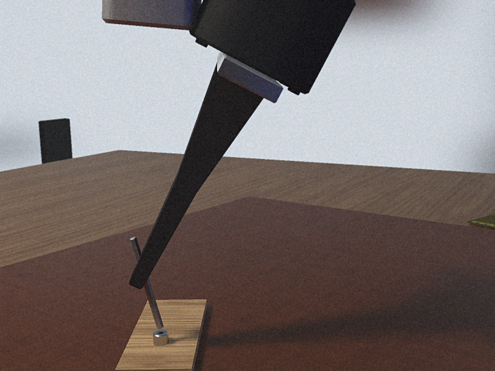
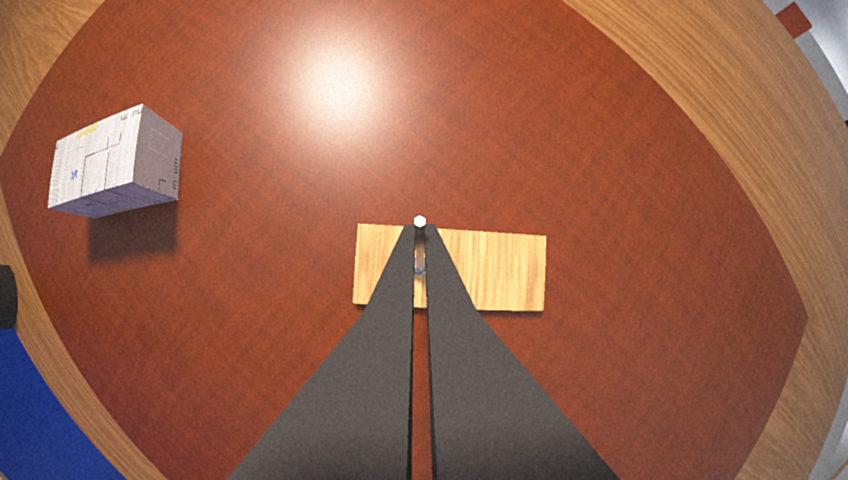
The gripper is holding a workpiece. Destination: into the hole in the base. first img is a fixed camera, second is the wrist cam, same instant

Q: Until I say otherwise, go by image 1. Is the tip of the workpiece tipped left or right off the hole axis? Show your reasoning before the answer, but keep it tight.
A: Tip at (160, 327)
30 mm back along its center line: (141, 265)
If it were straight, that would be at (157, 262)
The difference has a component of 16.1 px left
At about 2.36 px/mm, that's 16.1 / 2.36 = 6.8 mm
Its back end leans asin(6.8 / 30) = 13° that way, so its tip points right
Answer: Right
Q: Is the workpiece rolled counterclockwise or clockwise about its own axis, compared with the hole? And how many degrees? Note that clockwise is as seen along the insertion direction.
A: Hard to tell from this view: probably between 21° clockwise and 7° counterclockwise. A closer look or another angle would help.
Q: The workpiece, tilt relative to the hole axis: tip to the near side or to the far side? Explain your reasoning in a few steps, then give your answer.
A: If it were straight, the workpiece would be seen about 67° from end-on
It's seen about 66° from end-on
Its back end leans 67 - 66 = 1° to the near side, so its tip points to the far side
Answer: Far side
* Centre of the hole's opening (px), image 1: (160, 332)
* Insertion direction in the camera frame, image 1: [0.02, 0.98, 0.19]
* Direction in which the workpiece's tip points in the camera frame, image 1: [0.24, 0.94, 0.25]
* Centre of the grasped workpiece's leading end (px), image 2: (420, 265)
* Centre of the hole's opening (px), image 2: (419, 265)
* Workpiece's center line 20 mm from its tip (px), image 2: (419, 248)
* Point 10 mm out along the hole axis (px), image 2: (421, 264)
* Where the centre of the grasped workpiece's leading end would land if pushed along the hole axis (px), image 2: (419, 265)
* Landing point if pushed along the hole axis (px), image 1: (160, 332)
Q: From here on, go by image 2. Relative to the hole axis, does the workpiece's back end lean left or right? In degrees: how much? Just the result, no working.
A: 3° left
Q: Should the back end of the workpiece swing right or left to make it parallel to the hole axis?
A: Right
